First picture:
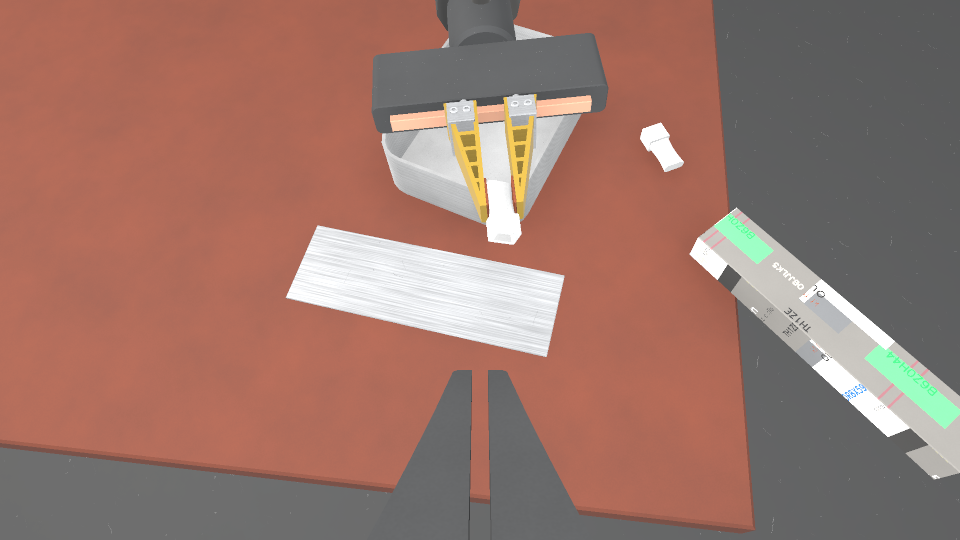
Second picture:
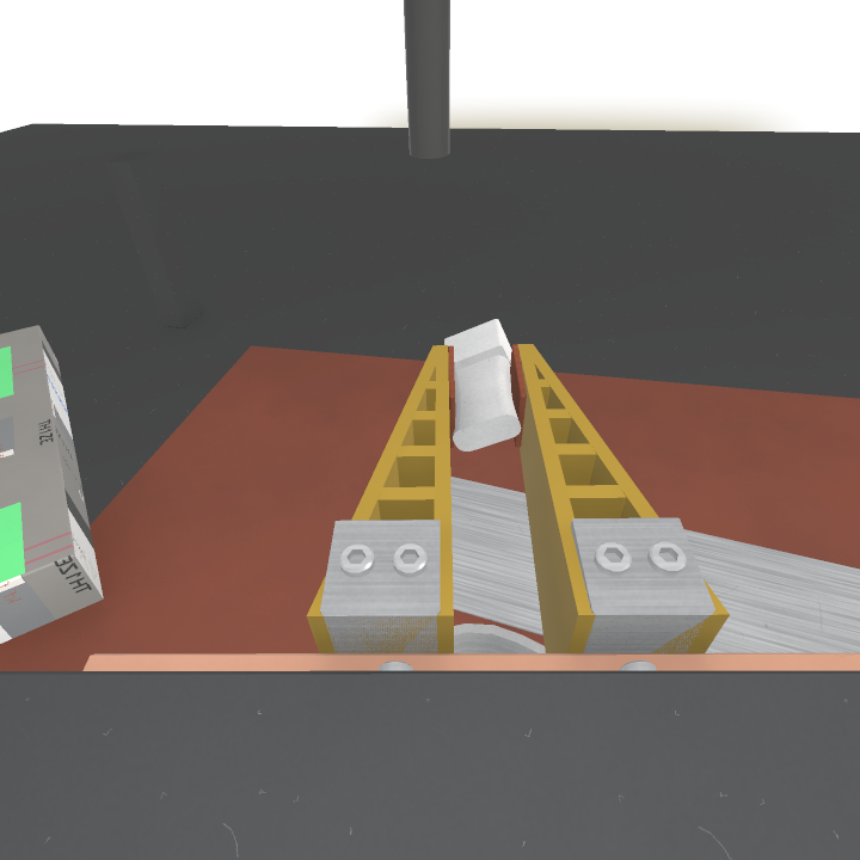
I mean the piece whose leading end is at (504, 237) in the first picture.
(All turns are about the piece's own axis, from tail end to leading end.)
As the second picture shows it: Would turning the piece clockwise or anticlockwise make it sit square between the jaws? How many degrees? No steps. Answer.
24° clockwise
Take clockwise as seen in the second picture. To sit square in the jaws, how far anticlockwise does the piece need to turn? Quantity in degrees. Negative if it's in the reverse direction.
-24
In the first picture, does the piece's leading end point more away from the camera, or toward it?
Toward
